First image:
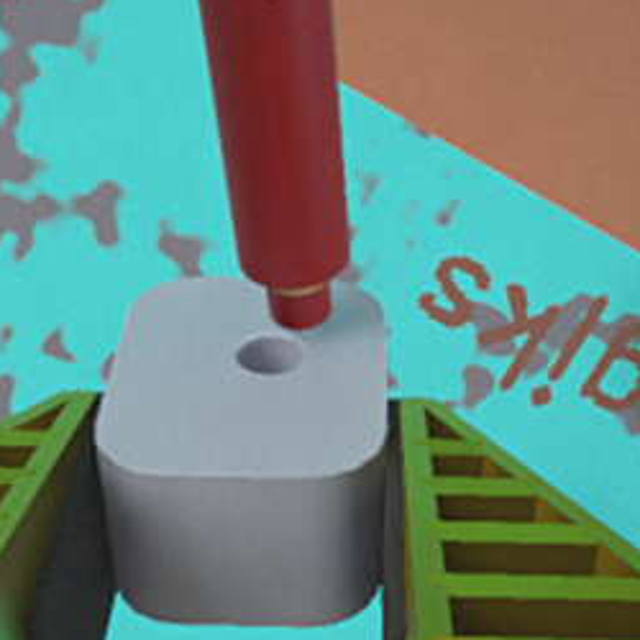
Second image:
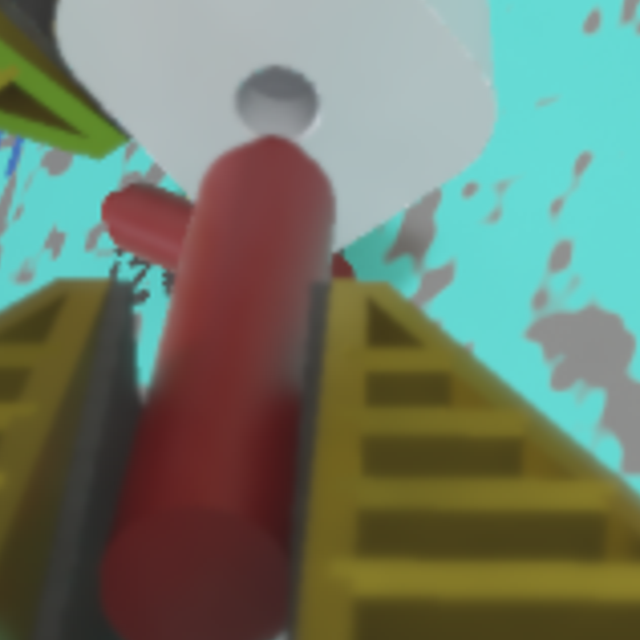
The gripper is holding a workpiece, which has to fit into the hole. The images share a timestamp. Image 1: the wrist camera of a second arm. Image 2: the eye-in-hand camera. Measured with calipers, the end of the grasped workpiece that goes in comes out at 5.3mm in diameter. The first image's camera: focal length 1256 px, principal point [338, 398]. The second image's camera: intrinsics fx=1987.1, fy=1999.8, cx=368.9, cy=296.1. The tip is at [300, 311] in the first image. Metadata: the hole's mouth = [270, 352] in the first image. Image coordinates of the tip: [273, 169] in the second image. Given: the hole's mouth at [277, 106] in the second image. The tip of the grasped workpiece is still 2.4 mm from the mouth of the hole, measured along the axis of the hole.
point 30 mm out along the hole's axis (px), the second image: [248, 372]
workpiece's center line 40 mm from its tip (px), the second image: [216, 486]
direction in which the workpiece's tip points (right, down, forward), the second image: [0.03, -0.45, 0.89]
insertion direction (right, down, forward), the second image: [0.02, -0.57, 0.82]
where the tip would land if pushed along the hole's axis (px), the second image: [275, 151]
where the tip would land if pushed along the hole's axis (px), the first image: [301, 335]
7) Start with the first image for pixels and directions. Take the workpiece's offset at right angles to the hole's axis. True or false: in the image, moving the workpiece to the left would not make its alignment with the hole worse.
True
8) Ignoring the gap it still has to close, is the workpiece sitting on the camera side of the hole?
No
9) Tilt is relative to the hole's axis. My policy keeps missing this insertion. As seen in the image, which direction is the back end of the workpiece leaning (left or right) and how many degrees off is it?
Left, 5 degrees
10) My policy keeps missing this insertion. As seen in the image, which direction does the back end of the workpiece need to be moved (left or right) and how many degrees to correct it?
Right, 5 degrees
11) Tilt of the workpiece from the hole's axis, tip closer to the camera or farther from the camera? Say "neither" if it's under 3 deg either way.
farther
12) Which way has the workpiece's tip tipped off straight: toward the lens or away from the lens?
Away from the lens, by 6°.
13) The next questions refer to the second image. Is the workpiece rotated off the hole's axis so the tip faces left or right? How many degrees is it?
right, 2 deg
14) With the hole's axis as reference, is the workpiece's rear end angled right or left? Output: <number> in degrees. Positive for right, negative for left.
-2
